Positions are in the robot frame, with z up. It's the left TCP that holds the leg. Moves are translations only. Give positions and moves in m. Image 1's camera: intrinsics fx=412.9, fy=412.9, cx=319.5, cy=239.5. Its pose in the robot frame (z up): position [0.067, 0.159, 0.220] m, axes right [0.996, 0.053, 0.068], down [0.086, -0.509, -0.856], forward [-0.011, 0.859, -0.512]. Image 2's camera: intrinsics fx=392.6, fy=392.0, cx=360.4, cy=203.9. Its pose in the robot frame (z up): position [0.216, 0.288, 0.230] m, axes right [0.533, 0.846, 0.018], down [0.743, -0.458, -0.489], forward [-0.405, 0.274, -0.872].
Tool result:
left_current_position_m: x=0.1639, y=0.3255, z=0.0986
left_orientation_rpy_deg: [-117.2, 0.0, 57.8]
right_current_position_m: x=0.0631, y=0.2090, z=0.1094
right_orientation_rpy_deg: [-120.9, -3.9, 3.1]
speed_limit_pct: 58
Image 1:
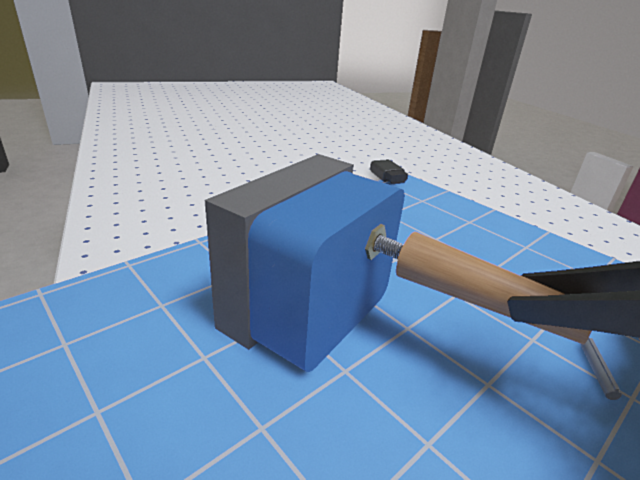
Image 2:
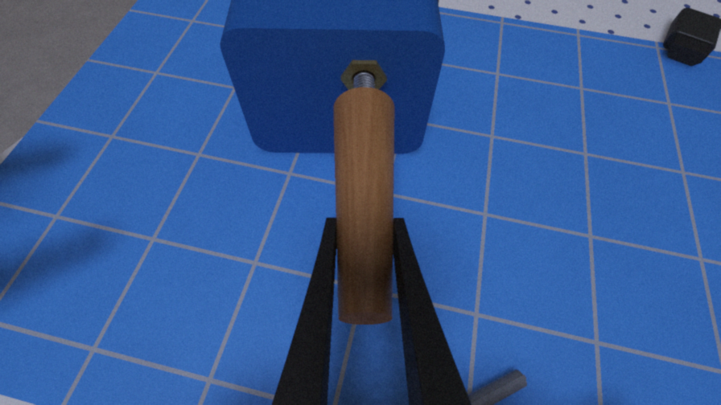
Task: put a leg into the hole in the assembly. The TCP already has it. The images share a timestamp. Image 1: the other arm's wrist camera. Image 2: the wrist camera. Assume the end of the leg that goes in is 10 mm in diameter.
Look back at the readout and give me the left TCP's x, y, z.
x=0.1639, y=0.3255, z=0.0986
